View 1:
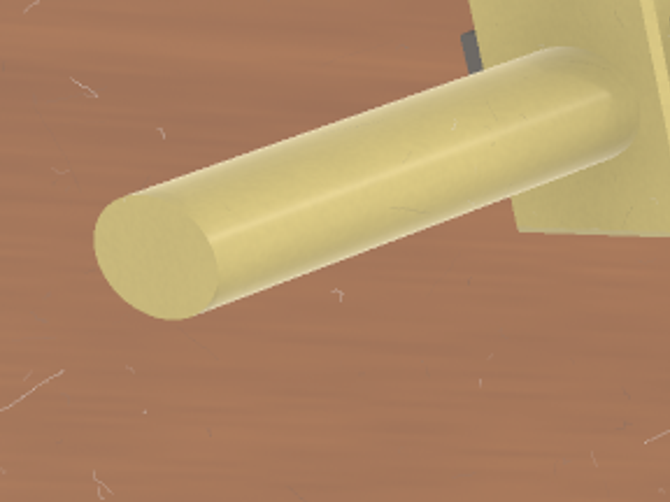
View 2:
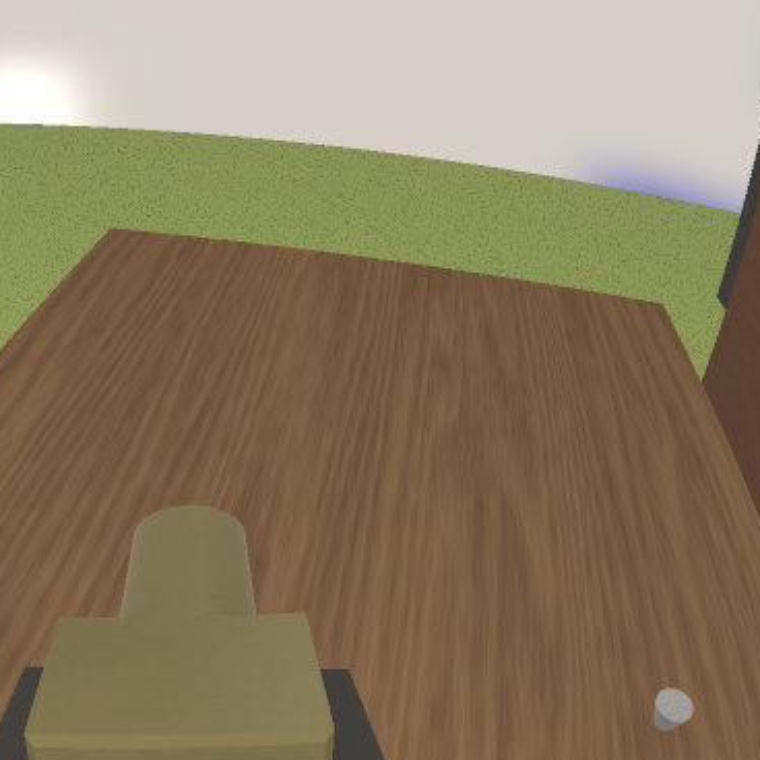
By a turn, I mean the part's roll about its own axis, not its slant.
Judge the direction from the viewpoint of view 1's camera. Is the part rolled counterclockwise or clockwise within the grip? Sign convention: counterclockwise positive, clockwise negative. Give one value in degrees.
-2.0
